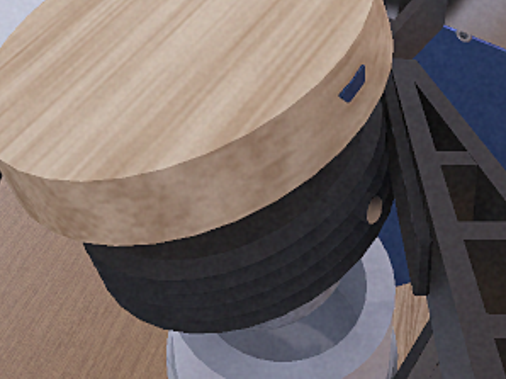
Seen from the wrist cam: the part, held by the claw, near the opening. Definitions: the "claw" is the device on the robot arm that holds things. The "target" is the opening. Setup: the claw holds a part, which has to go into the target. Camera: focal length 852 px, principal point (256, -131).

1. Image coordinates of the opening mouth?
(281, 278)
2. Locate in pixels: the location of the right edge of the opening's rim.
(366, 279)
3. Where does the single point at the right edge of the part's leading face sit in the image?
(349, 241)
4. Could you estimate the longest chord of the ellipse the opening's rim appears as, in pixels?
170
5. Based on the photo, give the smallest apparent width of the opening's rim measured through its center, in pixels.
152
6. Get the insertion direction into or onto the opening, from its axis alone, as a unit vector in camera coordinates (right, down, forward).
[0.01, 0.88, 0.47]
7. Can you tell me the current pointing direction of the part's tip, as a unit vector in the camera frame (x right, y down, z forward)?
[0.30, 0.87, 0.39]
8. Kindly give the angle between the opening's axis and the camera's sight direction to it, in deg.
36
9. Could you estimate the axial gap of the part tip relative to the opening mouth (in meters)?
0.0045
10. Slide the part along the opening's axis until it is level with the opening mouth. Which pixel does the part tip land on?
(273, 275)
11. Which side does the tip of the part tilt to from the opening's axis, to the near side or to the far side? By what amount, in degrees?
4° to the near side
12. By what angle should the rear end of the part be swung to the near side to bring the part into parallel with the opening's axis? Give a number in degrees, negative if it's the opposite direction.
4
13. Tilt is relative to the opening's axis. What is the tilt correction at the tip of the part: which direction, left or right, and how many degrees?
Left, 17°
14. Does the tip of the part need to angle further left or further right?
Further left
